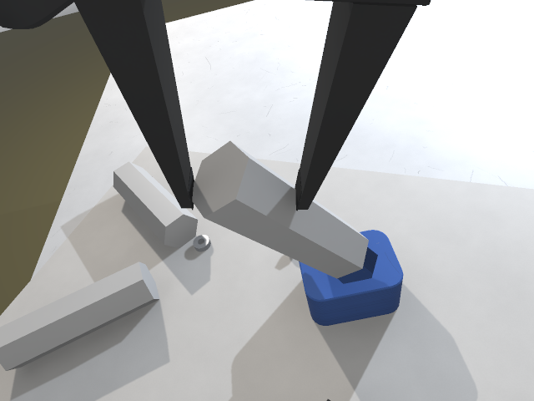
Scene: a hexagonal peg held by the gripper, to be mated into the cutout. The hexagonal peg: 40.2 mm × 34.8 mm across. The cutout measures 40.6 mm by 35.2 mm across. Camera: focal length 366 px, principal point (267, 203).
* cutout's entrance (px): (350, 260)
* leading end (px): (343, 251)
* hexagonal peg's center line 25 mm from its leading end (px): (325, 240)
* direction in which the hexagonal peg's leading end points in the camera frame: [0.62, 0.37, 0.69]
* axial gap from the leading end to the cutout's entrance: 15 mm
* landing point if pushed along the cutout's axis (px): (344, 262)
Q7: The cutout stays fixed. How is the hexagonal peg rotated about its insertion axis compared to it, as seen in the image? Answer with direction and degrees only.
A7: clockwise 4 degrees
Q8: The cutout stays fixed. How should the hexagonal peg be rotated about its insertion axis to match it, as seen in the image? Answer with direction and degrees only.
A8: counterclockwise 4 degrees
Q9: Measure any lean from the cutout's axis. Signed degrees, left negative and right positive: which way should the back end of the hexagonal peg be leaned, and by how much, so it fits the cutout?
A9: +26°
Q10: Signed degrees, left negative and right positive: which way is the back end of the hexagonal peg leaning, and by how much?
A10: -26°
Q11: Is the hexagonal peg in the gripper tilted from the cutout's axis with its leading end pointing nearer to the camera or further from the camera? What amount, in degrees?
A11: 16° further
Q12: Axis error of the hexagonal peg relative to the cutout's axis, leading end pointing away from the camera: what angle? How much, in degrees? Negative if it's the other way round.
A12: 16
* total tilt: 30°
